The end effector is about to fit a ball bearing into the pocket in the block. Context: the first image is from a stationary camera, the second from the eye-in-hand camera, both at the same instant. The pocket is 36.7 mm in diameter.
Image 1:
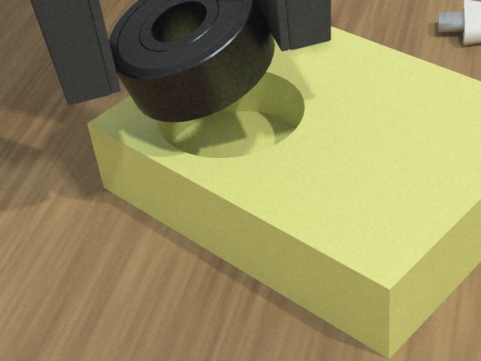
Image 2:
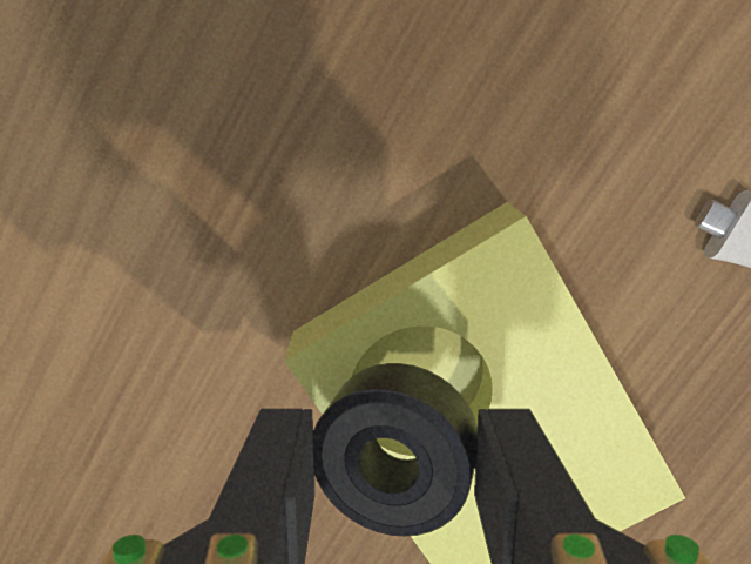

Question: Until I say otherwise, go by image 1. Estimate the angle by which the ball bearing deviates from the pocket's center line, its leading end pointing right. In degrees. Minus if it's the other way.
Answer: 16

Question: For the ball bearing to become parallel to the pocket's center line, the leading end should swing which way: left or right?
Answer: Left

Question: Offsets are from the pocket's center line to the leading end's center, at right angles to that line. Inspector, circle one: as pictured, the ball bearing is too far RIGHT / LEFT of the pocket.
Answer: Left

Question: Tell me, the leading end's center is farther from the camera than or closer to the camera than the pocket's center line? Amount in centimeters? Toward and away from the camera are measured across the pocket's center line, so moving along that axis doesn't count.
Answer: Closer, 0.32 cm

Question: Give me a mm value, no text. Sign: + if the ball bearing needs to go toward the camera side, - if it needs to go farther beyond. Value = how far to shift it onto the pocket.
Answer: -3.2

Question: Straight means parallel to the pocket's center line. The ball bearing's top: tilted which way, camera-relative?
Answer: Toward the camera.

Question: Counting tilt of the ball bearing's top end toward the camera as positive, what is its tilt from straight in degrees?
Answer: 4°
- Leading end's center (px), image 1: (202, 66)
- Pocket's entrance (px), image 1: (230, 110)
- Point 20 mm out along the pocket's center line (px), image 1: (221, 41)
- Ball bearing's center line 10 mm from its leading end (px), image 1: (185, 33)
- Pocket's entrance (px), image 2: (421, 393)
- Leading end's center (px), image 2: (402, 433)
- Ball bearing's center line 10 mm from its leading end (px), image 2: (392, 456)
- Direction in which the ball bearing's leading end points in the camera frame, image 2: [0.27, -0.29, 0.92]
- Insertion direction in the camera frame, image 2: [-0.01, -0.28, 0.96]
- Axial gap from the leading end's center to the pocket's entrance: 1.61 cm
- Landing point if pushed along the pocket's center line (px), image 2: (399, 401)
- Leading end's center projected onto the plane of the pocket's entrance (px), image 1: (210, 121)
